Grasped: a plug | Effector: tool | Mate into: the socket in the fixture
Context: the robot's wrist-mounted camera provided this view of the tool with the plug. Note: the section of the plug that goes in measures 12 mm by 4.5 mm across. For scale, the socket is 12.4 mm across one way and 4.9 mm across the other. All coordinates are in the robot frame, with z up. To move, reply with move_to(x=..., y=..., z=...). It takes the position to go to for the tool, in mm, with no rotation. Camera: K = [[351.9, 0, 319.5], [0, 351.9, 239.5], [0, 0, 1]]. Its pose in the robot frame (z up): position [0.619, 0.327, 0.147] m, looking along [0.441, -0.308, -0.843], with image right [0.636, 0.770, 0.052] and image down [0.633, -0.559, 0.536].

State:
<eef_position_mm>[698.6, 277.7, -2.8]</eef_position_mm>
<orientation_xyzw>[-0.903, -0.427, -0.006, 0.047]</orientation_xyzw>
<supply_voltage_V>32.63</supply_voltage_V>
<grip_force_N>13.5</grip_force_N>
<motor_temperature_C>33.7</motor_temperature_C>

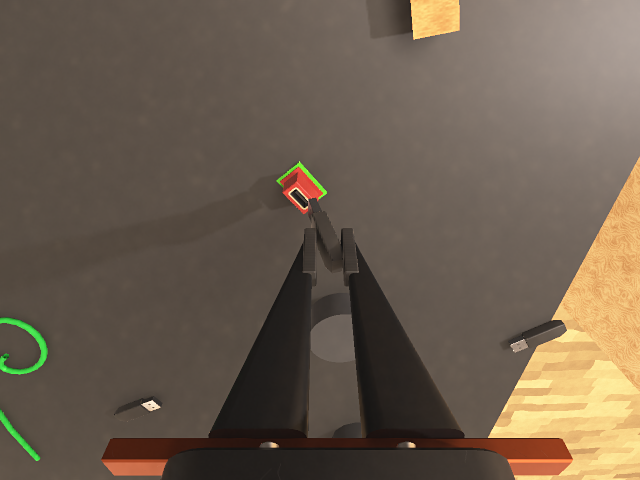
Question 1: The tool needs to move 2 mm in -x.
move_to(x=696.6, y=277.7, z=-2.8)
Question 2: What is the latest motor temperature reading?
33.7 C
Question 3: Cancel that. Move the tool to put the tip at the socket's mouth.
move_to(x=694.2, y=273.2, z=-11.5)
